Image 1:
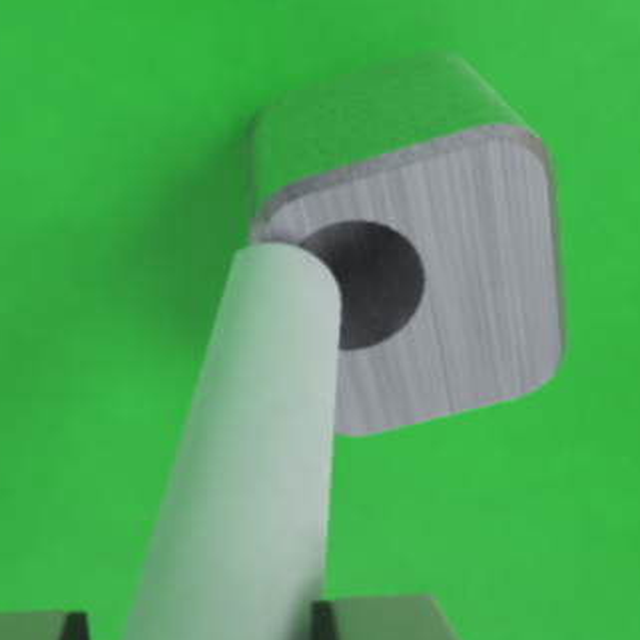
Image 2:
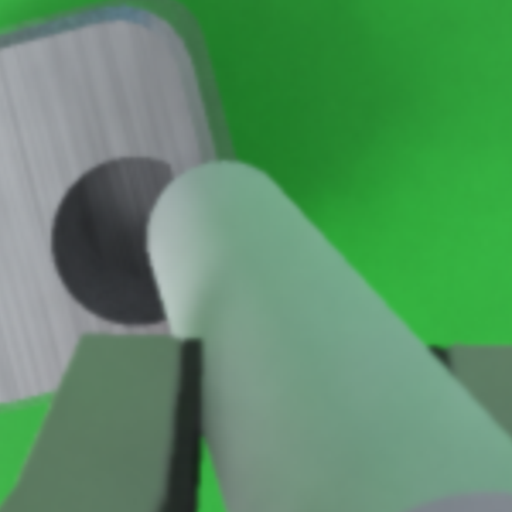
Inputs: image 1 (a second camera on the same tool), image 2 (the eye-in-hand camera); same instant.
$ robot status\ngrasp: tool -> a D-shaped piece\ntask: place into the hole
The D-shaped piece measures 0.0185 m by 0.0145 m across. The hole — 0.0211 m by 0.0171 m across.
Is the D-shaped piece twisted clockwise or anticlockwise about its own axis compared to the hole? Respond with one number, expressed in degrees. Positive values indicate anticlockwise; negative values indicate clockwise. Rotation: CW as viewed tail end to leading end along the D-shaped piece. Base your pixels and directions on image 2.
-16

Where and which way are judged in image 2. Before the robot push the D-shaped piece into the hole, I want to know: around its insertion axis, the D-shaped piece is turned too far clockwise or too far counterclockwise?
Too far clockwise

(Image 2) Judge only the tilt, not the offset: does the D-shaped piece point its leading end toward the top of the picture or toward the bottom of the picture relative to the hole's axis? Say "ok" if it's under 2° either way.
ok

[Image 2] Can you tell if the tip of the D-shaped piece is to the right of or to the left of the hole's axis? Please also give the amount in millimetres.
right, 10.9 mm

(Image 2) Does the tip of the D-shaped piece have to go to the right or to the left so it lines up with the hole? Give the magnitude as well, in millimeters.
left, 10.9 mm

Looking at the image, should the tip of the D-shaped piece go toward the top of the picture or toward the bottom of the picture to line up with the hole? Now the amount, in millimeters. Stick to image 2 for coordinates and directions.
down, 0.9 mm

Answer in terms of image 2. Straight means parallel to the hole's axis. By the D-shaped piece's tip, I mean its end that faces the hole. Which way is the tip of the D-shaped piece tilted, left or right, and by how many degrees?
Left, 9 degrees

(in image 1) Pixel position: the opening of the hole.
[351, 289]

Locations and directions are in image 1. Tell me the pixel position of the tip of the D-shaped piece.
[274, 302]

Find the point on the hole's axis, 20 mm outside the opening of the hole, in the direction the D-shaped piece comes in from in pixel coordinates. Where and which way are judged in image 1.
[372, 371]

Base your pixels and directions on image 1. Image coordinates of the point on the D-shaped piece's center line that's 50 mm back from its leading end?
[218, 594]

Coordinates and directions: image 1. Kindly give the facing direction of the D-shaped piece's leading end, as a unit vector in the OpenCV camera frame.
[0.10, -0.60, 0.79]

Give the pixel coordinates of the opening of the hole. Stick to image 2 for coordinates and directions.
[135, 241]

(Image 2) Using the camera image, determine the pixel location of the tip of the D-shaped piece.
[222, 236]

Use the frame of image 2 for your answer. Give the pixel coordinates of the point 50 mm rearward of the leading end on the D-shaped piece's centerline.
[295, 362]

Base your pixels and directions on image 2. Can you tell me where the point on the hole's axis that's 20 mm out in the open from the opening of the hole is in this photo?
[118, 284]

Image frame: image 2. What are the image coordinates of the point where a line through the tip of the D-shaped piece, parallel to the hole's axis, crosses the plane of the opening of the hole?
[223, 234]

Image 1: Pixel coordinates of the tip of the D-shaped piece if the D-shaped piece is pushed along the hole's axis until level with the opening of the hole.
[274, 298]
